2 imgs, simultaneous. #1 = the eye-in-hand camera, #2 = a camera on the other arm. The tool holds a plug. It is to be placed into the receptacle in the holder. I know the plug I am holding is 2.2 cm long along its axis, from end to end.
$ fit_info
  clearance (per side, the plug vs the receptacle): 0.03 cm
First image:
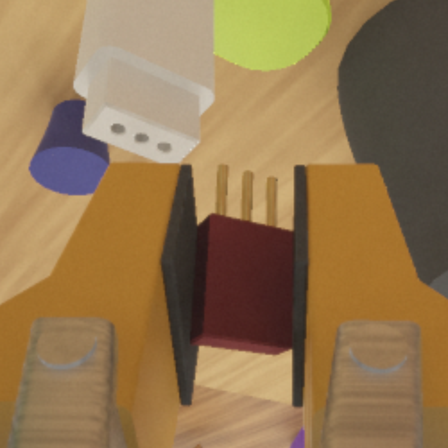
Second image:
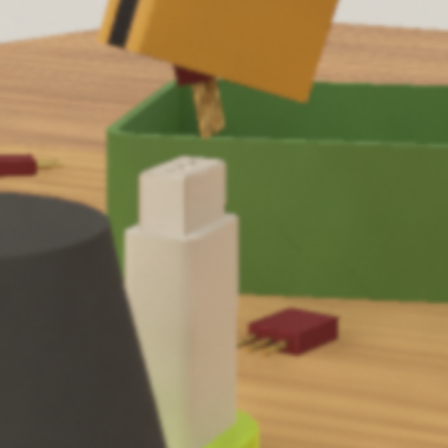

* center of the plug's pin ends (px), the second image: (213, 132)
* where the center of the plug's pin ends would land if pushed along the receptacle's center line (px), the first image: (246, 129)
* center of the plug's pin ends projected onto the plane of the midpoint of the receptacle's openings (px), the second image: (212, 185)
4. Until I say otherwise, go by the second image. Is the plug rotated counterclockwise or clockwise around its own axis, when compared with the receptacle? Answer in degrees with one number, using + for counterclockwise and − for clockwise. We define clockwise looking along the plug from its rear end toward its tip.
9
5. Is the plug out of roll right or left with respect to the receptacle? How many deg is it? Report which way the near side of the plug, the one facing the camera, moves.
right, 9°
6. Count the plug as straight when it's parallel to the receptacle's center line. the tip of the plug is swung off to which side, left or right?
right
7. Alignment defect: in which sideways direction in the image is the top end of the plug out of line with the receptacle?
Left
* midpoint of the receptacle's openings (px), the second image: (183, 166)
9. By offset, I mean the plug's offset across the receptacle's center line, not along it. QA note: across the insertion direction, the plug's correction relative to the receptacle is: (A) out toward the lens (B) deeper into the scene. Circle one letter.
B
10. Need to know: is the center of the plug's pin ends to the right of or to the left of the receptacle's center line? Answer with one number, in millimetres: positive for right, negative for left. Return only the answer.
4
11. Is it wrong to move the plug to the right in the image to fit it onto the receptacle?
Yes
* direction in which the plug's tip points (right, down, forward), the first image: [0.01, -0.90, 0.44]
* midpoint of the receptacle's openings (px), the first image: (141, 138)
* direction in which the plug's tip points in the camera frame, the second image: [0.16, 0.98, 0.15]
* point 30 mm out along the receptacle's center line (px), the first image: (124, 349)
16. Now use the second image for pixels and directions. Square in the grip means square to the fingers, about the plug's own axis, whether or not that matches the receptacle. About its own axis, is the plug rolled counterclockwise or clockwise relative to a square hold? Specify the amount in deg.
clockwise, 29°
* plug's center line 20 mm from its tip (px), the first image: (242, 326)
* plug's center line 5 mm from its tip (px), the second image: (207, 96)
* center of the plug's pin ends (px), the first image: (247, 172)
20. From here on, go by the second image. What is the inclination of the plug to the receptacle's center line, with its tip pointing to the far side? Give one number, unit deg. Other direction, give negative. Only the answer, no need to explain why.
-2
